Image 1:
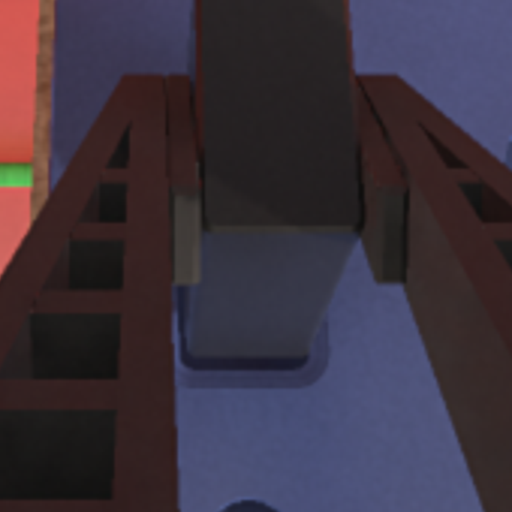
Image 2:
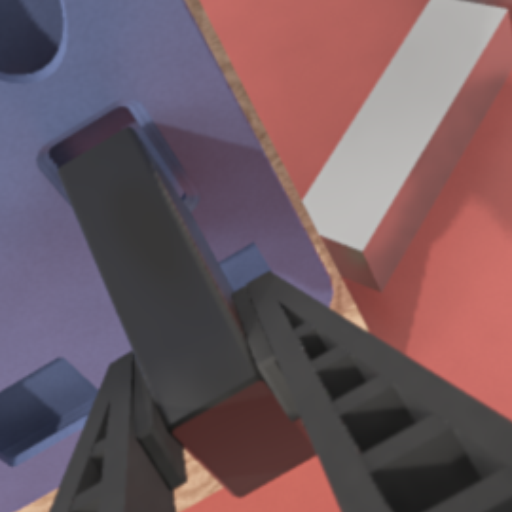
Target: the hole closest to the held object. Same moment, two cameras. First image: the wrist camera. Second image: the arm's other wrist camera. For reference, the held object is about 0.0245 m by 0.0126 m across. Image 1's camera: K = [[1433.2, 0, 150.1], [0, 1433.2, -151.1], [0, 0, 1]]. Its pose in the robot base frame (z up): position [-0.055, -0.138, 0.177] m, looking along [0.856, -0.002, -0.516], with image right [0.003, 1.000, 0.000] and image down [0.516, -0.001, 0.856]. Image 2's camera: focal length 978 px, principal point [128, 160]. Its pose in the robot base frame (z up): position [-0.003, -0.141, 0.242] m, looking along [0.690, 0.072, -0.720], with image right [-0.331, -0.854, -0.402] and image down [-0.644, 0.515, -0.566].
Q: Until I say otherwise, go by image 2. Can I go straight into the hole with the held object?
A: Yes. It's lined up and straight, so guide it straight in.

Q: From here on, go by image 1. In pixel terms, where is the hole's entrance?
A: [240, 243]

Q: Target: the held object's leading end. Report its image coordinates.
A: [244, 236]

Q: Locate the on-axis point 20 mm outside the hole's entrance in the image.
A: [251, 184]

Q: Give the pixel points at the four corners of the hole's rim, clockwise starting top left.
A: [176, 129], [297, 129], [310, 367], [178, 368]

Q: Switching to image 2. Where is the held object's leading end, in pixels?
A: [126, 192]

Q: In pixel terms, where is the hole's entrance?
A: [122, 180]

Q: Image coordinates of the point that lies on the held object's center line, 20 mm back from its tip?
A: [175, 292]

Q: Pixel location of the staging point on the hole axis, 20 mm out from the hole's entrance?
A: [170, 277]

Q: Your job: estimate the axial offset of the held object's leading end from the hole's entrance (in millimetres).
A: 3

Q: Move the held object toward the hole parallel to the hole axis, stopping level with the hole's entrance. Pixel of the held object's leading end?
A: [121, 181]

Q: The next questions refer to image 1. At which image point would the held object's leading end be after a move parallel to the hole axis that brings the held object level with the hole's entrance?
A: [243, 243]

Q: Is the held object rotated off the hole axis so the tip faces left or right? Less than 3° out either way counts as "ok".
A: ok
